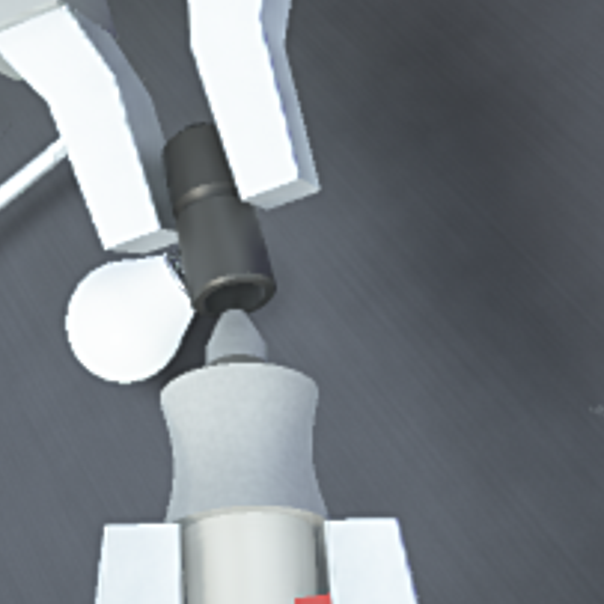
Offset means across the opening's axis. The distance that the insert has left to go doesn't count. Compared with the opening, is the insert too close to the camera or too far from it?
Too far
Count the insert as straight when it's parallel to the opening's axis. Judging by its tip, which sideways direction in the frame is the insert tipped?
Right
